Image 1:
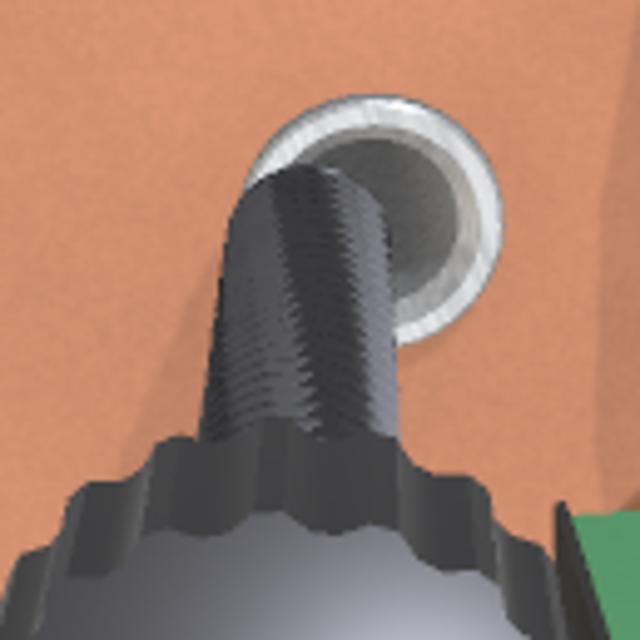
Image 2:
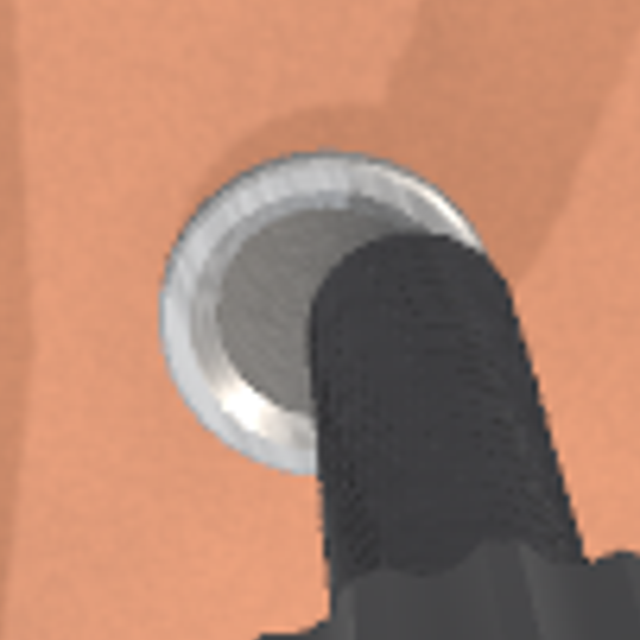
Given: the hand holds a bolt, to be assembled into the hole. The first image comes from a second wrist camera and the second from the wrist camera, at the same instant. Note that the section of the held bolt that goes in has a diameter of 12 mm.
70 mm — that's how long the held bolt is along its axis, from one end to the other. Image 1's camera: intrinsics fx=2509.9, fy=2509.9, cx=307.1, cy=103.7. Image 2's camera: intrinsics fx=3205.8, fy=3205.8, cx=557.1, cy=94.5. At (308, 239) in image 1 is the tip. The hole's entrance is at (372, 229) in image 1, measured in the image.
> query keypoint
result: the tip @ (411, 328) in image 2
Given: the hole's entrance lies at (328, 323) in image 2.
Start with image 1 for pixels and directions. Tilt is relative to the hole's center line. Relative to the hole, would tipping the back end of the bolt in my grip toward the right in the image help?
Yes
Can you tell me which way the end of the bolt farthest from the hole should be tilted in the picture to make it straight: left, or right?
Right
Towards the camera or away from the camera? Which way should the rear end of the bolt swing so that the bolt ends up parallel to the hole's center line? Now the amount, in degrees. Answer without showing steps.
0°
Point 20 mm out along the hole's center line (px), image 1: (394, 337)
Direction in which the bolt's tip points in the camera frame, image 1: [0.02, -0.31, 0.95]
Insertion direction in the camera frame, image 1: [-0.04, -0.30, 0.95]
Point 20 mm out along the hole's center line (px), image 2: (319, 467)
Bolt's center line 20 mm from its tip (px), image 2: (437, 469)
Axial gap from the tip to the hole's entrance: 1.4 mm
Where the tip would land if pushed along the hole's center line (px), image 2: (411, 319)
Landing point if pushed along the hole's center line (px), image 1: (307, 232)
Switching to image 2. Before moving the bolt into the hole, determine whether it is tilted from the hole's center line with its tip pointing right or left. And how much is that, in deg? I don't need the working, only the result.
4° left
